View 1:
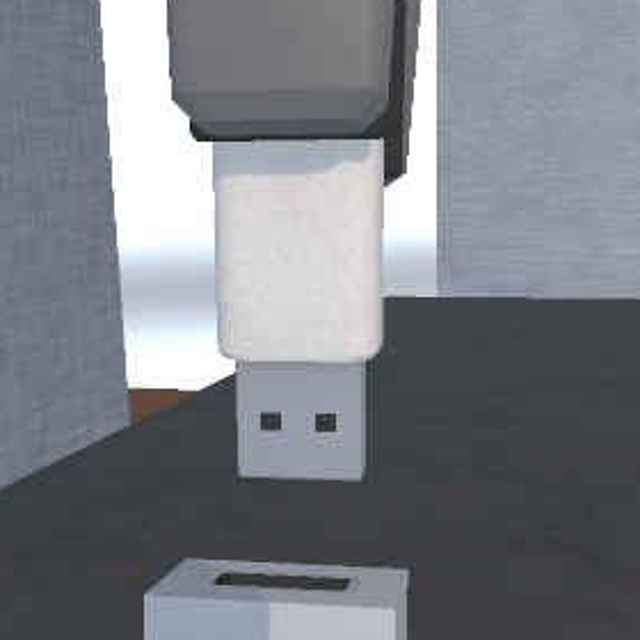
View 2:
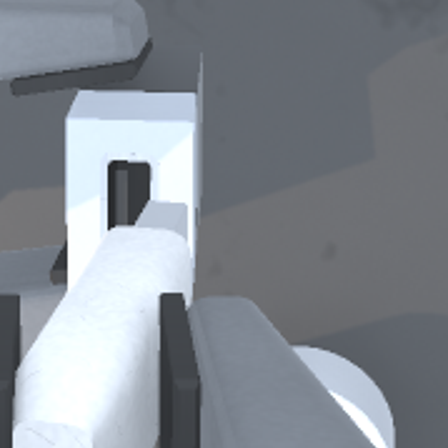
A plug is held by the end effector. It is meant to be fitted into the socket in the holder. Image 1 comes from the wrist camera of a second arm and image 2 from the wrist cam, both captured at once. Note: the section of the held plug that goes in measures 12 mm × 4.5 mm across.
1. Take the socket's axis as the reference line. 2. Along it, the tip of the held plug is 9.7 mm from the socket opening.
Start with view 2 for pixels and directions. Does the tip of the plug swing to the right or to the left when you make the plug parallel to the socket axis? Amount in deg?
Left, 7°
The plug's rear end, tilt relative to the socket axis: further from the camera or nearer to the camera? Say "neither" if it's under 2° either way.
neither
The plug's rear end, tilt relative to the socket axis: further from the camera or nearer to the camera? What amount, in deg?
Further, 1°
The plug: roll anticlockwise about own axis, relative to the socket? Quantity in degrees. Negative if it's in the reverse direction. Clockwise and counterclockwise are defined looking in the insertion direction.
0
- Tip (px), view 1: [302, 473]
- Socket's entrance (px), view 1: [282, 581]
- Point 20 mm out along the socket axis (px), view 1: [283, 370]
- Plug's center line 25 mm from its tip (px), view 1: [299, 214]
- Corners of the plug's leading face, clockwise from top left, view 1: [247, 465], [366, 469], [361, 482], [237, 477]
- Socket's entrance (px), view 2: [129, 210]
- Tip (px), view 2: [167, 251]
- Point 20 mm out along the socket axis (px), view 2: [113, 277]
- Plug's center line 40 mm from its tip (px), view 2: [78, 431]
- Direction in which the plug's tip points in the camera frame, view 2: [0.26, -0.19, 0.95]
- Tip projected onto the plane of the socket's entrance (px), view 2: [172, 220]
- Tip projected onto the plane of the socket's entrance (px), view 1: [301, 569]
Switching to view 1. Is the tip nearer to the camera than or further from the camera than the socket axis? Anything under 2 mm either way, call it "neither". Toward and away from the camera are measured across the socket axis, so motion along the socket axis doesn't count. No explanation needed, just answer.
Further
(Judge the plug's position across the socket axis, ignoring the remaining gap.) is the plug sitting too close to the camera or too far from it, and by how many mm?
too far from the camera, 4.9 mm
